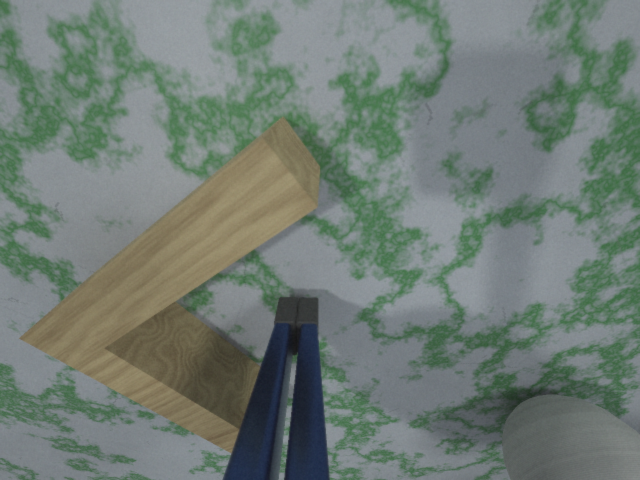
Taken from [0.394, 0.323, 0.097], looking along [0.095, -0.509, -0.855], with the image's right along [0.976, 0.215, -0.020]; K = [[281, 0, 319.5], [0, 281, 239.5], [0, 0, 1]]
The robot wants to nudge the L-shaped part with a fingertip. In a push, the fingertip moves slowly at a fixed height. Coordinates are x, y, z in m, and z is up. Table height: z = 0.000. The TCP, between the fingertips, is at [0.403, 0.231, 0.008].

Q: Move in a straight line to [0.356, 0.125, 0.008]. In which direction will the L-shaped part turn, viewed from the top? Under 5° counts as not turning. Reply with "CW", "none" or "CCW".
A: CW
